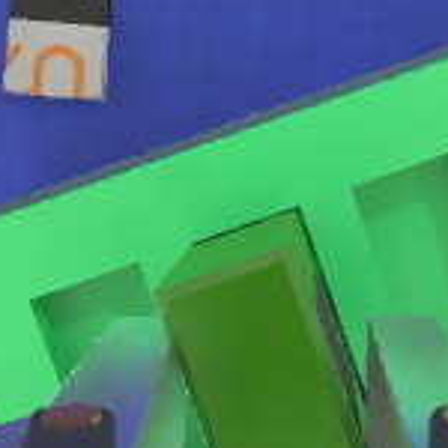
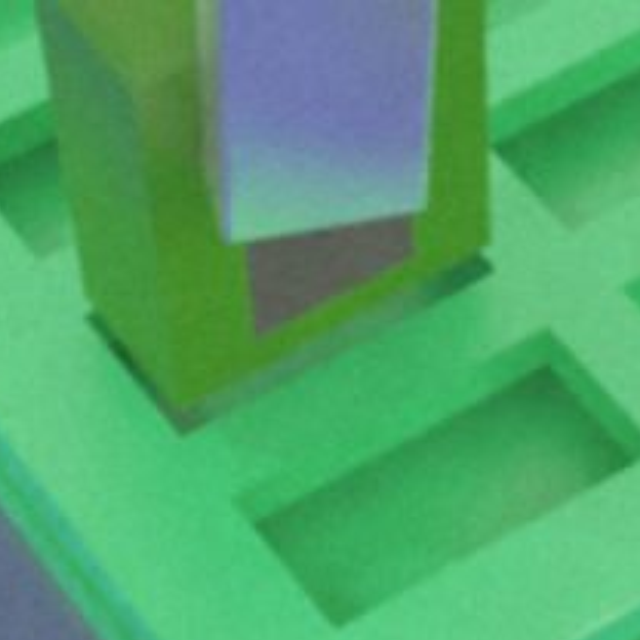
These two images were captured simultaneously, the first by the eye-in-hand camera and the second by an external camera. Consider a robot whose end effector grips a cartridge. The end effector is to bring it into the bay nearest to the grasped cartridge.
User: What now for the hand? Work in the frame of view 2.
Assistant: It's lined up and straight, so slide it straight in.

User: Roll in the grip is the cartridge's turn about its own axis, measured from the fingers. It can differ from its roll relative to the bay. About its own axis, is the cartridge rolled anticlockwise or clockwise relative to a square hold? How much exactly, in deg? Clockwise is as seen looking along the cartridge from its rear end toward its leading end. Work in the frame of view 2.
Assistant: Anticlockwise, 19 deg

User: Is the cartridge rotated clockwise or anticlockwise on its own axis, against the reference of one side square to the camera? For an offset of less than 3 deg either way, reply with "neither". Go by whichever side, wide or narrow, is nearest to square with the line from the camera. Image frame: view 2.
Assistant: Anticlockwise
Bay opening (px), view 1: [282, 331]
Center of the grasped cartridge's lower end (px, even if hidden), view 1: [280, 334]
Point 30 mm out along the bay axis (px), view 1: [278, 384]
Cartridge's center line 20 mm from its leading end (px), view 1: [275, 366]
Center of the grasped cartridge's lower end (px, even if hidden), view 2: [288, 279]
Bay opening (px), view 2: [290, 293]
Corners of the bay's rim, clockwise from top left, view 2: [81, 315], [393, 155], [498, 270], [181, 438]
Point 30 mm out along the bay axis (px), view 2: [268, 40]
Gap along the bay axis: 2.2 mm
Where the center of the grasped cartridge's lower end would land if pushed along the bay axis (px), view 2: [290, 296]
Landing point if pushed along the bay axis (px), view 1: [280, 331]
